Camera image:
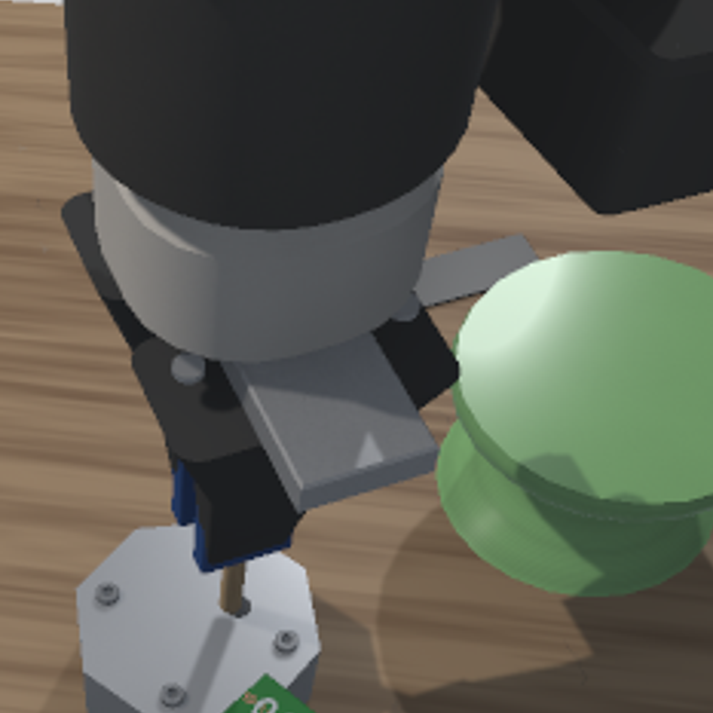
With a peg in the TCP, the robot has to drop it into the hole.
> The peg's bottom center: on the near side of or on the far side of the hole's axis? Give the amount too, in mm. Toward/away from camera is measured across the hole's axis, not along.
Near side, 1.2 mm
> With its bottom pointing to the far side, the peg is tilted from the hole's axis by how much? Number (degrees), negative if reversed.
9
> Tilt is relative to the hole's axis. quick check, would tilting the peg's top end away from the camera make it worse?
no
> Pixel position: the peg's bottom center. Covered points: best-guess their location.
(230, 603)
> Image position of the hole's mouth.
(238, 606)
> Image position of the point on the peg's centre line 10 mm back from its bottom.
(232, 584)
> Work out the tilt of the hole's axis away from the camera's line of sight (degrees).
34°
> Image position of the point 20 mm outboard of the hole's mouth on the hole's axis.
(243, 555)
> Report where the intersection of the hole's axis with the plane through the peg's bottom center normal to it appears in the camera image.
(239, 599)
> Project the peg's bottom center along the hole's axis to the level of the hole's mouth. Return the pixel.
(229, 610)
